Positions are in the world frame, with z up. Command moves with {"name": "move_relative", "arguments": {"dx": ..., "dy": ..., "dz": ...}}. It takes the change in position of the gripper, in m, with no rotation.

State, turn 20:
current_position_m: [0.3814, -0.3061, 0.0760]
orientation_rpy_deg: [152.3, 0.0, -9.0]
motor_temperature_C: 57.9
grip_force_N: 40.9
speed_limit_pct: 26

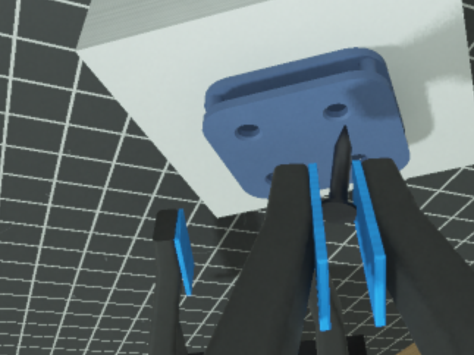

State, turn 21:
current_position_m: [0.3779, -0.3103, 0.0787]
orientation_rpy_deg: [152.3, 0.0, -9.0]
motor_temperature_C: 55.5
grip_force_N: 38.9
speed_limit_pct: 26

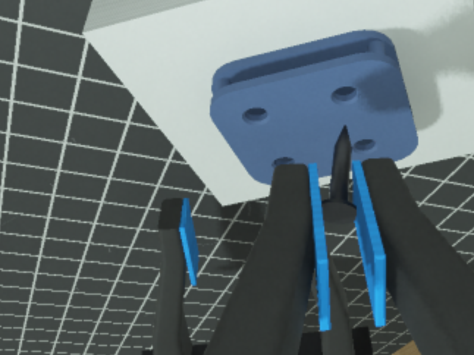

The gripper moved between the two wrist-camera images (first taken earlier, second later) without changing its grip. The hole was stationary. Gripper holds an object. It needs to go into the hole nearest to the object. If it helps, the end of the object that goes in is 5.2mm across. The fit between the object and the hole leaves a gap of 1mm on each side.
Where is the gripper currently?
[0.3779, -0.3103, 0.0787]
